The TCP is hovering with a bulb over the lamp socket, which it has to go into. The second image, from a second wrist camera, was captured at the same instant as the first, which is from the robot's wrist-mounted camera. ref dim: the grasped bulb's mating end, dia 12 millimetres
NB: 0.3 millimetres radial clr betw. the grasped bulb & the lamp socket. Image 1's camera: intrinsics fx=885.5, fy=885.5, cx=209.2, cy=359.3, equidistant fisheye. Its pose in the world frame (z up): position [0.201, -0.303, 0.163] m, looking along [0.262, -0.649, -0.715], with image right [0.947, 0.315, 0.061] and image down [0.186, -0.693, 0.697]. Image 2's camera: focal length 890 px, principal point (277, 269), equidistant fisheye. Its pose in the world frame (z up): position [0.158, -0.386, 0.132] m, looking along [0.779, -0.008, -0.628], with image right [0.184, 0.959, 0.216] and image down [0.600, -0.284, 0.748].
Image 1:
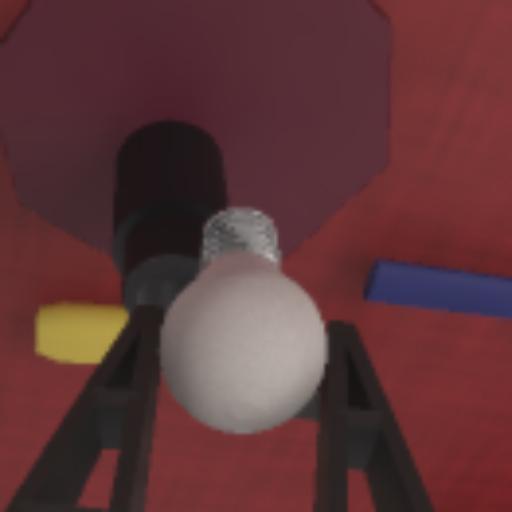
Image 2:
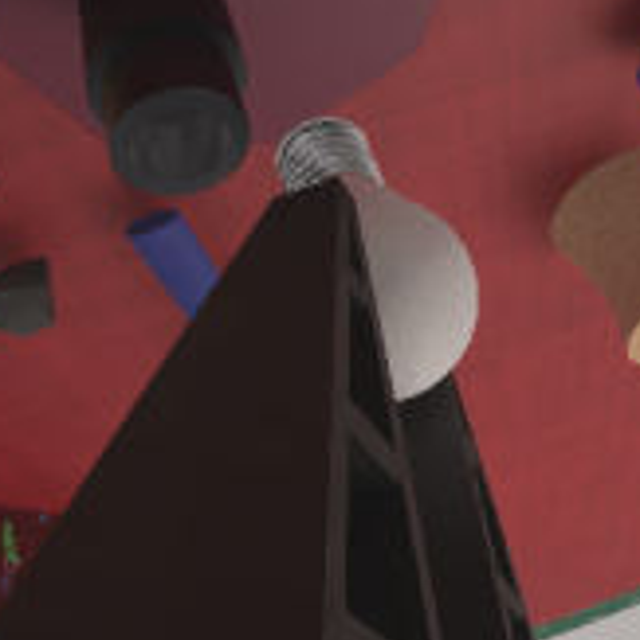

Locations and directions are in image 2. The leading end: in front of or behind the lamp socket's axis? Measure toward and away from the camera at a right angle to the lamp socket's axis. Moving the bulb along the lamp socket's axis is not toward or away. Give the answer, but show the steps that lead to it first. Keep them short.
Image 2: leading end at (320, 150), lamp socket at (181, 146)
Image 1: leading end at (239, 235), lamp socket at (175, 297)
Let g be the gap along the axis, d the offset away from image 2's camera, and s the offset to the right in image 2
s ≈ 16.8 mm
In image 2 it looks 4.2 mm out along the axis: 0.67 g + 0.74 d - 0.08 s = 4.2
In image 1 it looks 10.5 mm across the axis (right is positive): 0.95 d + 0.32 s = 10.5
Solving: g = 2.3 mm, d = 5.4 mm
=> behind
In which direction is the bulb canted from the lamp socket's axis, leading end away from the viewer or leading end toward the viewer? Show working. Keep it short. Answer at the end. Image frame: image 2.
If it were straight, the bulb would be seen about 45° from end-on
It's seen about 41° from end-on
Its rear end leans 45 - 41 = 4° toward the viewer, so its leading end points away from the viewer
=> away
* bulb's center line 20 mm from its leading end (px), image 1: (242, 319)
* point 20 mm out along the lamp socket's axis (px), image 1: (179, 381)
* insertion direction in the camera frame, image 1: [-0.06, -0.70, 0.71]
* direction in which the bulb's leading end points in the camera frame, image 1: [0.01, -0.70, 0.72]
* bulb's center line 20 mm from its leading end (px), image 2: (359, 260)
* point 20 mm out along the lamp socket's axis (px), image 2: (206, 264)
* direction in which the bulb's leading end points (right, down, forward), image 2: [-0.18, -0.71, 0.68]
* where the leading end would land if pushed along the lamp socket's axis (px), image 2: (315, 138)
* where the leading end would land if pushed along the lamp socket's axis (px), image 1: (238, 227)
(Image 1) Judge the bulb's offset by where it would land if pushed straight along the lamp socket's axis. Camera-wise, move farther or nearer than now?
Farther
